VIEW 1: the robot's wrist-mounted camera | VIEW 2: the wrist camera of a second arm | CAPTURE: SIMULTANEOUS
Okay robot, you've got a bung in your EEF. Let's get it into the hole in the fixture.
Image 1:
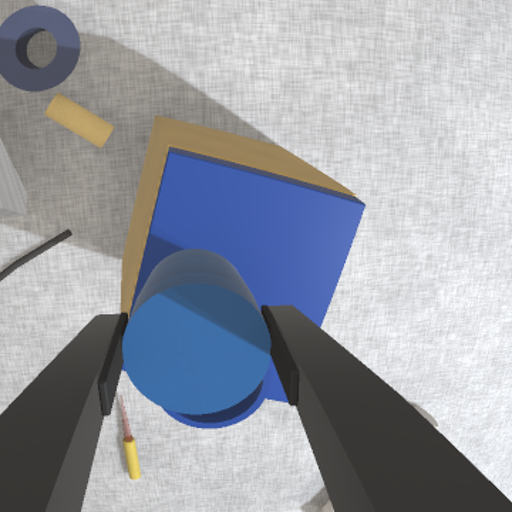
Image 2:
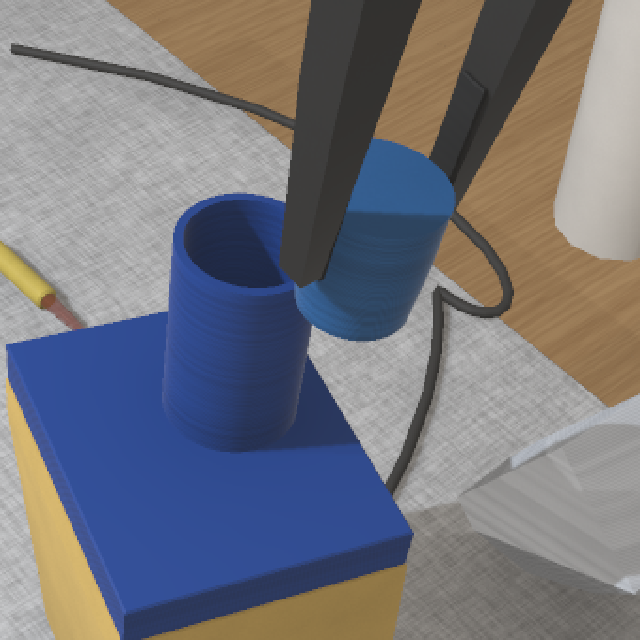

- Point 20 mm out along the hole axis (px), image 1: (215, 423)
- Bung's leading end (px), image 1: (194, 295)
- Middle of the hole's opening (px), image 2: (249, 242)
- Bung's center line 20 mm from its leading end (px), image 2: (369, 230)
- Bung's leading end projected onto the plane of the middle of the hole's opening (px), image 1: (194, 289)
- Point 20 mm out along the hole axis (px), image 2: (258, 173)
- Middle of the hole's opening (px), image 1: (211, 382)
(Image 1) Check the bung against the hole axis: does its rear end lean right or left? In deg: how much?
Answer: 1° left
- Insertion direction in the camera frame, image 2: [-0.13, 0.59, 0.80]
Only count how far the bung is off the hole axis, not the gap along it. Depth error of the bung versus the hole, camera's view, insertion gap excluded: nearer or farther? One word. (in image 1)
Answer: nearer
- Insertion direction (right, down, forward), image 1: [-0.01, -0.39, 0.92]
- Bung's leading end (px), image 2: (352, 299)
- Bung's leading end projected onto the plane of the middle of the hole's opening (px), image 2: (349, 313)
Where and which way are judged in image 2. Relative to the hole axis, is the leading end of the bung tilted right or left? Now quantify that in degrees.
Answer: 1° left
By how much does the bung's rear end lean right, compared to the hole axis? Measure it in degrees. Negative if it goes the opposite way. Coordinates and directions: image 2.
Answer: 1
